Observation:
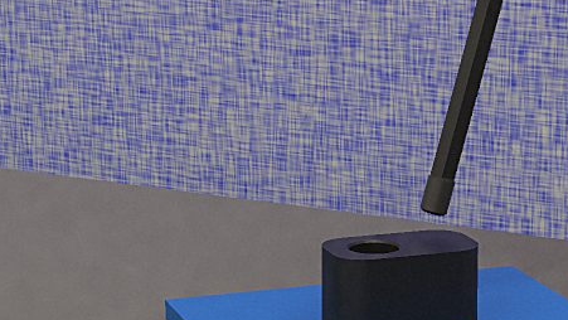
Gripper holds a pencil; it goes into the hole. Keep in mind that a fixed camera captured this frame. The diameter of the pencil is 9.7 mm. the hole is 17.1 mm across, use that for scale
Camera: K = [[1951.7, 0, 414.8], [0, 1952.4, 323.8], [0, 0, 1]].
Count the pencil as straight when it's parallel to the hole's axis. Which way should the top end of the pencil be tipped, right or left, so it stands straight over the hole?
It should be tipped left.
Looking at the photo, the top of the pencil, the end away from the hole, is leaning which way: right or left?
right
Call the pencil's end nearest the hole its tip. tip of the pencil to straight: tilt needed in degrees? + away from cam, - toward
+6°
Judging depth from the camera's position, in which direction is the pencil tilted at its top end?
Away from the camera's position
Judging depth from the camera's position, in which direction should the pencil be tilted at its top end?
Toward the camera's position
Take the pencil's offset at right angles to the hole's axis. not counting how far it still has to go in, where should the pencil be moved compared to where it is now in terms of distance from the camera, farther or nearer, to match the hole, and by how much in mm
nearer, 16.8 mm
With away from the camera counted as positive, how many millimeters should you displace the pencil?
-16.8 mm
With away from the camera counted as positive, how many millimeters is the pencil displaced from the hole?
16.8 mm
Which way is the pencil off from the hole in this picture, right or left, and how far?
Right, 20.0 mm
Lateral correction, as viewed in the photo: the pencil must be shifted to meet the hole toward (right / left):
Left
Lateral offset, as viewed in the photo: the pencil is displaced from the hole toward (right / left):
Right
